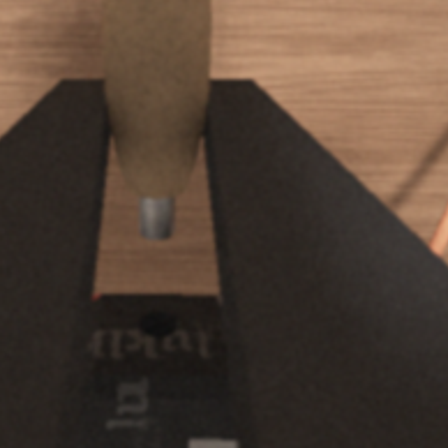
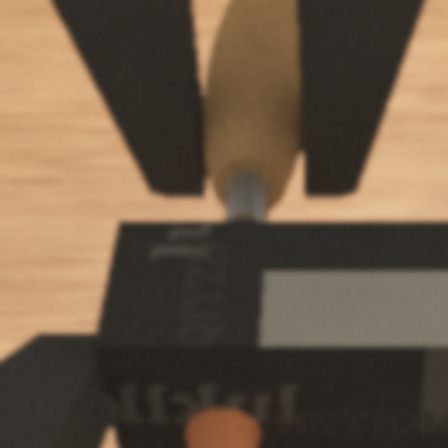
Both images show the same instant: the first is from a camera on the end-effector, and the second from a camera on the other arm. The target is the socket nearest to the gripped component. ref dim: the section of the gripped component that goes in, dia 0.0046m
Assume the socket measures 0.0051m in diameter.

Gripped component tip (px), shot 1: x=156, y=230
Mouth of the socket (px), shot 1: x=158, y=324
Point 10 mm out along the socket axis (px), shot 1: x=158, y=256
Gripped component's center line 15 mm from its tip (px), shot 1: x=156, y=120
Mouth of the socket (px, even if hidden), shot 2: x=236, y=293
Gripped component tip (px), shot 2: x=244, y=231
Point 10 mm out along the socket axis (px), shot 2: x=243, y=221
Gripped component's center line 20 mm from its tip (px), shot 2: x=255, y=111
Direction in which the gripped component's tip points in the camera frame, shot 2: [0.00, 0.72, -0.70]
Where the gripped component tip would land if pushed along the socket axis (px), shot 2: x=236, y=316
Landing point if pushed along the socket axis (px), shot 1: x=156, y=308
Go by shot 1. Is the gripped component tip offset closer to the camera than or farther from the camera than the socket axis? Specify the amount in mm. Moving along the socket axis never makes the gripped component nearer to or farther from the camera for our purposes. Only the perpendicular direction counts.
3.0 mm farther
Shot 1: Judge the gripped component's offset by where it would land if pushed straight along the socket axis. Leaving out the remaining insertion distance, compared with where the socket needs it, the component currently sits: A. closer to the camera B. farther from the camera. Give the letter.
B
